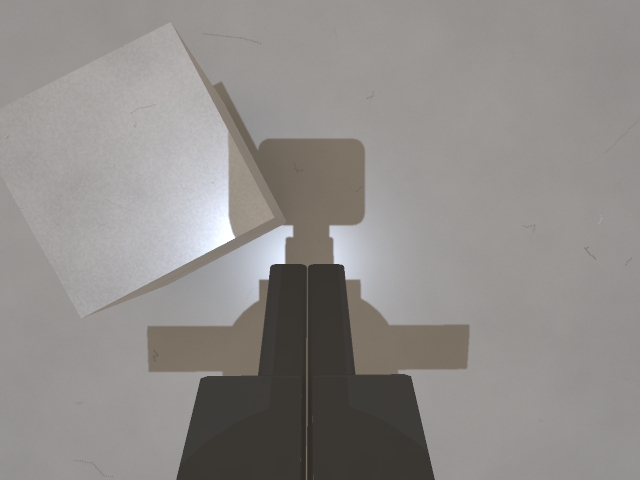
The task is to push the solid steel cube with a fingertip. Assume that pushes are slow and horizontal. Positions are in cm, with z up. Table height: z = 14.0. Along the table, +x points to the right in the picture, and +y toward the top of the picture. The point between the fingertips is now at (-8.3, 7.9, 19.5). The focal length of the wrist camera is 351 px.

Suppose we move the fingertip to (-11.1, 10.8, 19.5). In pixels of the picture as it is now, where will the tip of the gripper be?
(207, 178)

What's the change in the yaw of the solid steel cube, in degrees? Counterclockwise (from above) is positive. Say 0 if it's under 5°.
15

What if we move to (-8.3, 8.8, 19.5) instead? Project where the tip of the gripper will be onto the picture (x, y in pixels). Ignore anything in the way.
(307, 247)

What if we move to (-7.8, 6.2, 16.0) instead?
(320, 310)

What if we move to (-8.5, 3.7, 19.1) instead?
(301, 413)

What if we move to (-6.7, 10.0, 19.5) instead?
(361, 205)
